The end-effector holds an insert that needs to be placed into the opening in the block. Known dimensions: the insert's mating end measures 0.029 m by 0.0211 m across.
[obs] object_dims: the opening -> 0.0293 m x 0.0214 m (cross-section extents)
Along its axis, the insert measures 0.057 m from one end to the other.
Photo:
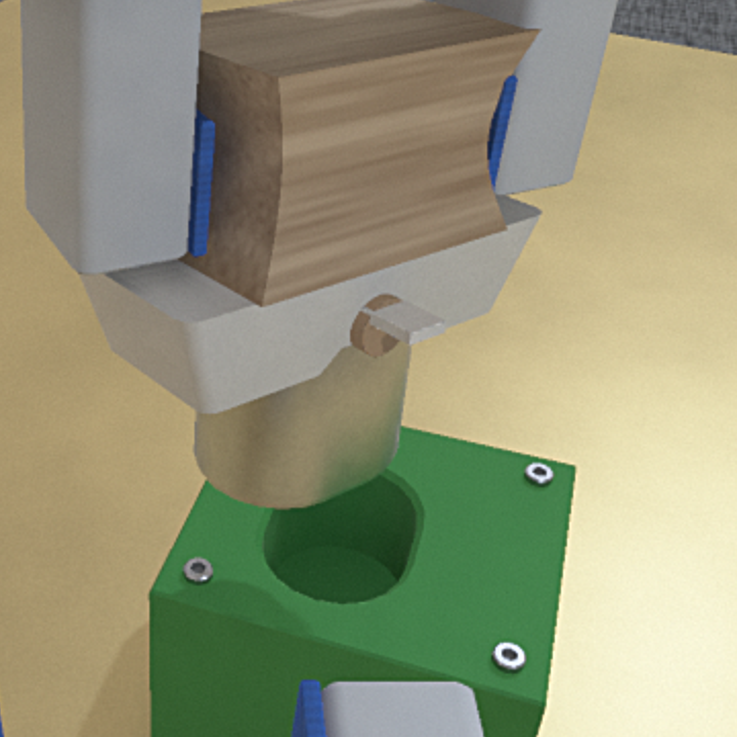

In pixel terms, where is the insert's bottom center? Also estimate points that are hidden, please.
[295, 454]
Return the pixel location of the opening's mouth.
[341, 525]
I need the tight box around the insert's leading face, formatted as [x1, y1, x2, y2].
[199, 408, 390, 507]
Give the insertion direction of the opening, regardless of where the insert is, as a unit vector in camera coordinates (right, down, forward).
[0.01, 0.82, 0.58]
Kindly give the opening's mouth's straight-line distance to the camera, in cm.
18.1 cm
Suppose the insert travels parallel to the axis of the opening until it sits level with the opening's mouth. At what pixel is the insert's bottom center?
[286, 565]
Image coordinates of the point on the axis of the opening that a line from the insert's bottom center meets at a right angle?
[354, 416]
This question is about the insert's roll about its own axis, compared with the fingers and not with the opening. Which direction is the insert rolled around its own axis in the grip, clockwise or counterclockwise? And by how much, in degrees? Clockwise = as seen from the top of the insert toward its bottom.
counterclockwise, 11.2°
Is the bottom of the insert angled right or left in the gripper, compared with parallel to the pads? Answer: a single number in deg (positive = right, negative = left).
-1.5
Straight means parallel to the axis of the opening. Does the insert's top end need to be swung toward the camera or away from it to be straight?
The top end needs to be swung toward the camera.
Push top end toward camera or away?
toward
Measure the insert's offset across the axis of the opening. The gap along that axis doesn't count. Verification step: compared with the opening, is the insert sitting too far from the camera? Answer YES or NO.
NO
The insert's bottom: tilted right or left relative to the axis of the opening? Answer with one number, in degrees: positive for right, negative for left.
0.0
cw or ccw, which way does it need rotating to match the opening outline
ccw
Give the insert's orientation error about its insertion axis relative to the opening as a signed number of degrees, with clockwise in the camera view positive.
33.6°
